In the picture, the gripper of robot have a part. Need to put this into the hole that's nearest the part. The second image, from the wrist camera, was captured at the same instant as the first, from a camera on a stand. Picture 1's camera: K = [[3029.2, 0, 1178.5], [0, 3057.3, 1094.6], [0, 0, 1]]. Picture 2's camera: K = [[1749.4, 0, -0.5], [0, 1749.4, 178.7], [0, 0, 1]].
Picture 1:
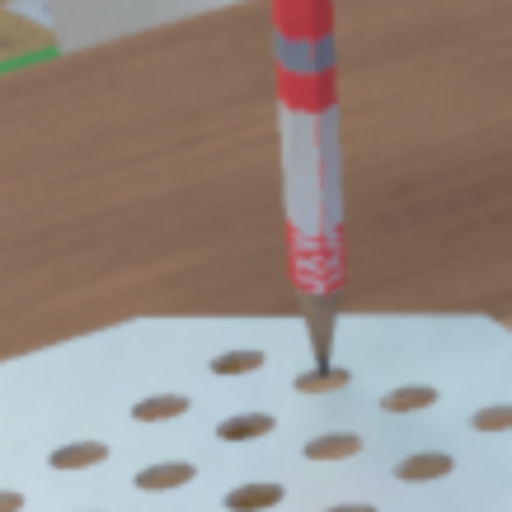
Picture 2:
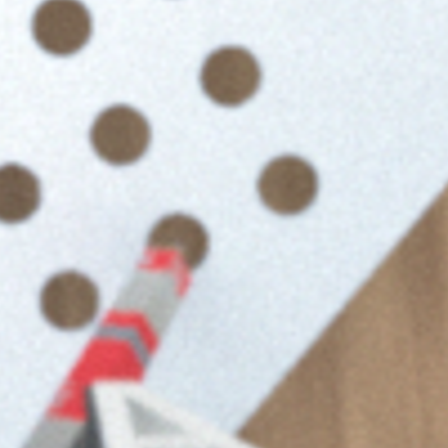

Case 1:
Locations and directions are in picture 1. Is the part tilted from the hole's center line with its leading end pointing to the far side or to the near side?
far side

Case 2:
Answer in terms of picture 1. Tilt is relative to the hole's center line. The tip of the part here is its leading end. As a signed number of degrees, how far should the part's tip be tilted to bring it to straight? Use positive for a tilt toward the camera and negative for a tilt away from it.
+11°

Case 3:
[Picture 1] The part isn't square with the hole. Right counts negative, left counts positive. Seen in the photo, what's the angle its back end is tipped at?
-9°

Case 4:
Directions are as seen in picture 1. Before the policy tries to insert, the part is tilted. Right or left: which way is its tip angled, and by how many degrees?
Left, 9 degrees
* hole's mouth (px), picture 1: (322, 380)
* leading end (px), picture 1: (323, 378)
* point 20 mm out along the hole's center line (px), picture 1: (290, 249)
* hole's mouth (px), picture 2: (178, 243)
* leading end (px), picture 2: (178, 245)
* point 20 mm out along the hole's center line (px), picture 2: (194, 267)
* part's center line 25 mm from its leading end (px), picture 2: (150, 295)
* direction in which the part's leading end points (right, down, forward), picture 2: [0.23, -0.20, 0.95]
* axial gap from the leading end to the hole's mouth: 0.2 mm
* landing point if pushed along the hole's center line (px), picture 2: (178, 245)
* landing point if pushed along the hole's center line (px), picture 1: (324, 379)
